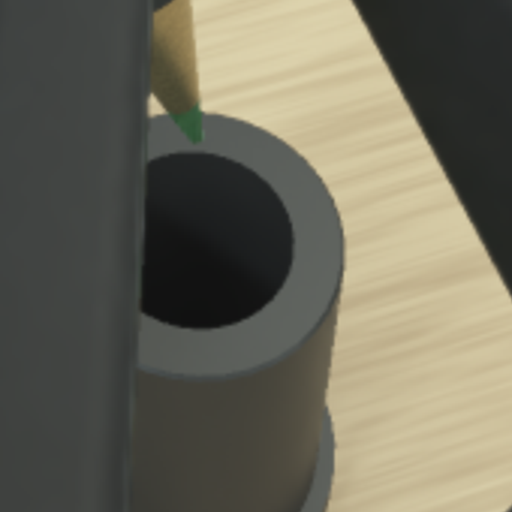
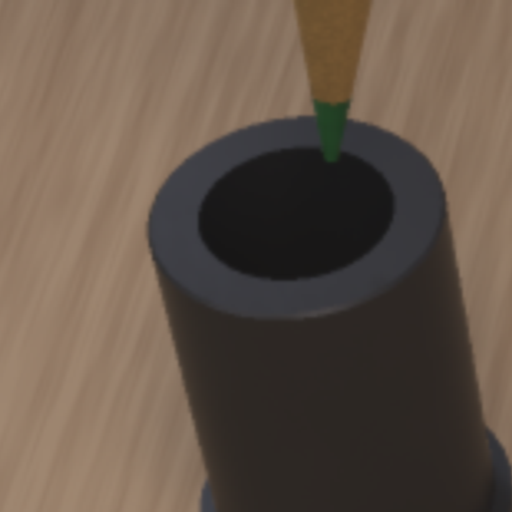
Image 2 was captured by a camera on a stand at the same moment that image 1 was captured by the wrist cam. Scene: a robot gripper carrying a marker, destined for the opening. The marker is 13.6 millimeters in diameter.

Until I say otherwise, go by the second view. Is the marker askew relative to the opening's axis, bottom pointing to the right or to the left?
Left

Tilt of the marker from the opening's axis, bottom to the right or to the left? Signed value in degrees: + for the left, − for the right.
10.5

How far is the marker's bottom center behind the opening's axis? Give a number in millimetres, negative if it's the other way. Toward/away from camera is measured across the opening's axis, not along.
-3.4

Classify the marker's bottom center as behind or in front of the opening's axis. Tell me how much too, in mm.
3.4 mm in front

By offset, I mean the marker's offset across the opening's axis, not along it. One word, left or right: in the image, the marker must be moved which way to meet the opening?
left

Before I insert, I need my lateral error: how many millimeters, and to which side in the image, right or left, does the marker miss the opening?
4.5 mm, right

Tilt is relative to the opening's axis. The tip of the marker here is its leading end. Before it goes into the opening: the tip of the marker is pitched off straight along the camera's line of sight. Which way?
Toward the lens

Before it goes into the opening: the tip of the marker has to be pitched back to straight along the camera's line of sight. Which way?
Away from the lens
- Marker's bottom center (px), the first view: (196, 137)
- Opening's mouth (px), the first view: (195, 237)
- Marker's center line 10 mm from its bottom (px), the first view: (173, 79)
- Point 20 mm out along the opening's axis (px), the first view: (203, 124)
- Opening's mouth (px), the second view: (296, 212)
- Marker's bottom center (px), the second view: (331, 158)
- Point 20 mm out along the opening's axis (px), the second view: (263, 59)
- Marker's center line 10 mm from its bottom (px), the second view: (331, 67)
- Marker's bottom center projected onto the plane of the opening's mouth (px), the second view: (344, 227)
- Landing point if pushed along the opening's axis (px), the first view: (193, 188)

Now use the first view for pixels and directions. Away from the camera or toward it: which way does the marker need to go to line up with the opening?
toward

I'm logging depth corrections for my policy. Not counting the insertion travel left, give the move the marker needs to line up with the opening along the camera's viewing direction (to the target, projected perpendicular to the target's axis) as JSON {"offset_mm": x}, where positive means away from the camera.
{"offset_mm": -5.6}
